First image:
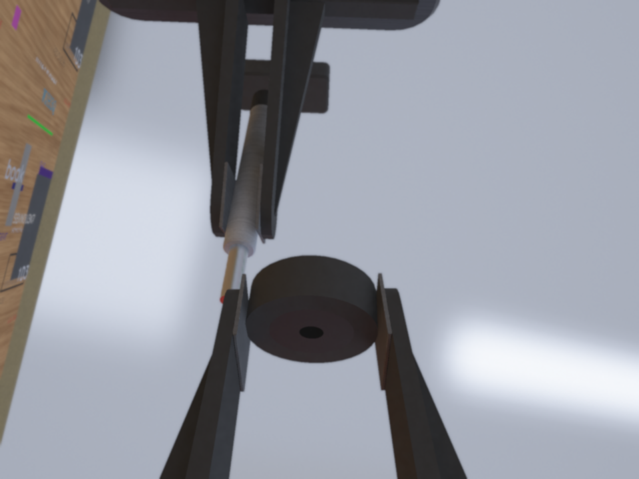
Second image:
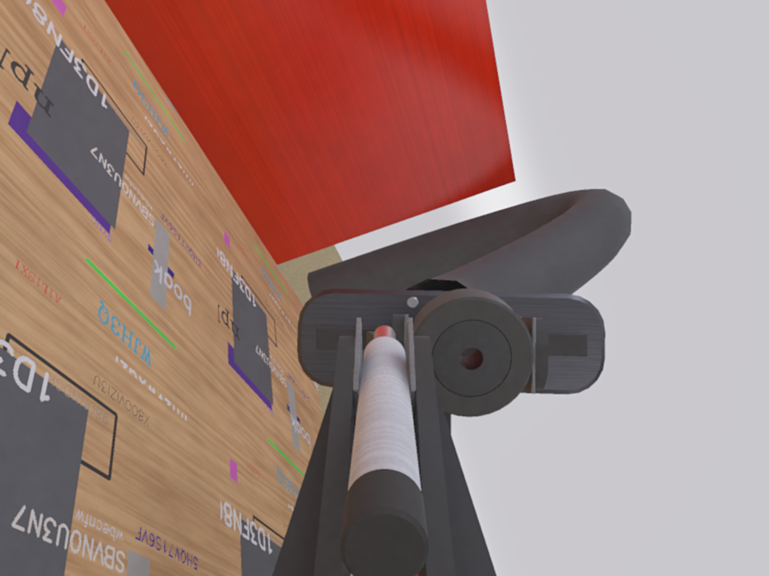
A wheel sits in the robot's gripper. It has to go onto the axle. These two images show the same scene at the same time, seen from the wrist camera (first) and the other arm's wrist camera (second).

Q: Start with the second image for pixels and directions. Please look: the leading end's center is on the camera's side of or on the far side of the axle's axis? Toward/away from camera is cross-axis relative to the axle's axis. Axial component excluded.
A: far side
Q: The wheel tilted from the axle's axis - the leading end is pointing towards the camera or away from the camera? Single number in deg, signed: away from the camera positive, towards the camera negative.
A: 0
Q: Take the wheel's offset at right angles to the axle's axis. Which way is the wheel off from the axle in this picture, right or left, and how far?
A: Right, 22.6 mm
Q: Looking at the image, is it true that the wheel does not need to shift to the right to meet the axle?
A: Yes
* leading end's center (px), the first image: [313, 292]
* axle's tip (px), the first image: [229, 300]
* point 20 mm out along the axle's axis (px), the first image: [219, 361]
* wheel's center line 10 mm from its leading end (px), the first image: [311, 321]
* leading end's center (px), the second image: [471, 358]
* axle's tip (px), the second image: [384, 336]
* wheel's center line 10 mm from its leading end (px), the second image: [467, 349]
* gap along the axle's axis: 0.2 mm
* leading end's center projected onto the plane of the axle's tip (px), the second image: [471, 358]
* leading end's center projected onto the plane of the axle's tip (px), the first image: [313, 291]
